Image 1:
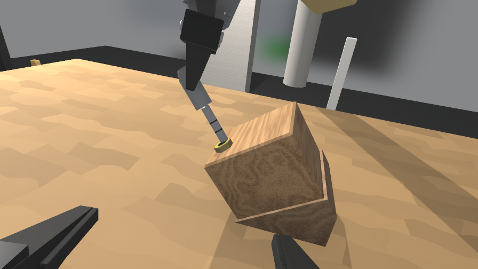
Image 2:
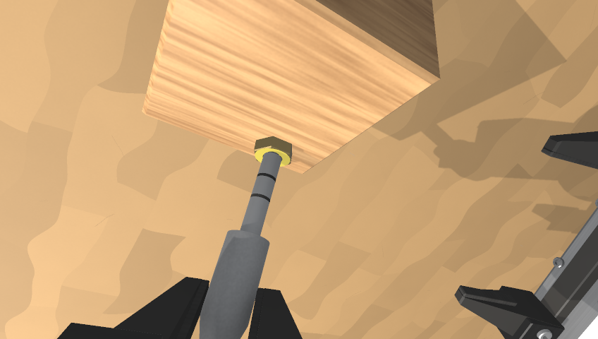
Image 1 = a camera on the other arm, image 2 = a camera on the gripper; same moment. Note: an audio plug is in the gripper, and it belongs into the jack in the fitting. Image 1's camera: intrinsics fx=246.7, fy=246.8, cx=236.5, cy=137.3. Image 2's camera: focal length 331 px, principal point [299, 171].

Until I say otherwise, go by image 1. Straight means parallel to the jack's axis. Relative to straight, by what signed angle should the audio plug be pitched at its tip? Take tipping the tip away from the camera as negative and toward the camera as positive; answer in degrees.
-5.4°
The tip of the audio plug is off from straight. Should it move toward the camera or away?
away
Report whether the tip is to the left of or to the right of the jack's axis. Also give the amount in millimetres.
right, 2.7 mm
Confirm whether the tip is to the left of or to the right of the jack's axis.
right
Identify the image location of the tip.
[224, 141]
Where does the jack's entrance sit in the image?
[221, 143]
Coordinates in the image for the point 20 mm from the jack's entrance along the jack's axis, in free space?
[208, 120]
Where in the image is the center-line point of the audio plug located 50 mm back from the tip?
[189, 81]
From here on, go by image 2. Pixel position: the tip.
[273, 155]
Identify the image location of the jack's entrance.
[272, 157]
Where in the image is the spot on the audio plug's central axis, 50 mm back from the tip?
[227, 308]
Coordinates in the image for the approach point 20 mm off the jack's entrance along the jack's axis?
[262, 211]
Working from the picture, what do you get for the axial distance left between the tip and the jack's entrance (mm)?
0.4 mm
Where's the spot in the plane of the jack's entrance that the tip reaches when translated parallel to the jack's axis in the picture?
[273, 154]
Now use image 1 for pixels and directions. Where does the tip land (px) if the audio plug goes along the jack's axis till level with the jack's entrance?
[225, 141]
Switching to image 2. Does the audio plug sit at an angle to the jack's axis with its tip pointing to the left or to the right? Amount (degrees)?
right, 5.5 deg
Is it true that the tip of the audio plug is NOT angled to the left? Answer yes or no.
yes
